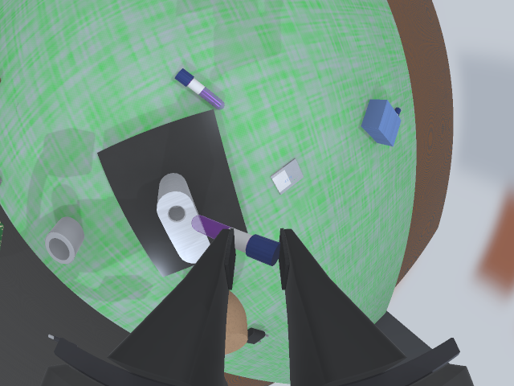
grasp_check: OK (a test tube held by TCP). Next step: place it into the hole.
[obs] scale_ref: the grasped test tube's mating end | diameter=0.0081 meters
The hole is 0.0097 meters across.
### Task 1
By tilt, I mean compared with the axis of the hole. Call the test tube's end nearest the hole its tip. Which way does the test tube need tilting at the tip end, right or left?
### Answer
Right
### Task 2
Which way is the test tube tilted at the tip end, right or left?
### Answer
Left
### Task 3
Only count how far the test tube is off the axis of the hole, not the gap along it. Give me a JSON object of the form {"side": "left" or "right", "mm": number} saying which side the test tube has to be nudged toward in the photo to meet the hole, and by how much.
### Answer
{"side": "left", "mm": 8.5}
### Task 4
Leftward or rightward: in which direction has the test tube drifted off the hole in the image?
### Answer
Rightward
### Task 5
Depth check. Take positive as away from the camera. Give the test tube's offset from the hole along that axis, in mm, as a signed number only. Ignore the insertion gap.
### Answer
-2.6
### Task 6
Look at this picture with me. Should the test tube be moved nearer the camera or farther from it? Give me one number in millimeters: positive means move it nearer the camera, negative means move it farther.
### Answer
-2.6 mm
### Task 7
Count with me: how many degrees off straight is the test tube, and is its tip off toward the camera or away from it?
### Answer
5 degrees, toward the camera.
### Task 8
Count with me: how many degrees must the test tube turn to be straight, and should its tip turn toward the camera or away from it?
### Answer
5 degrees, away from the camera.
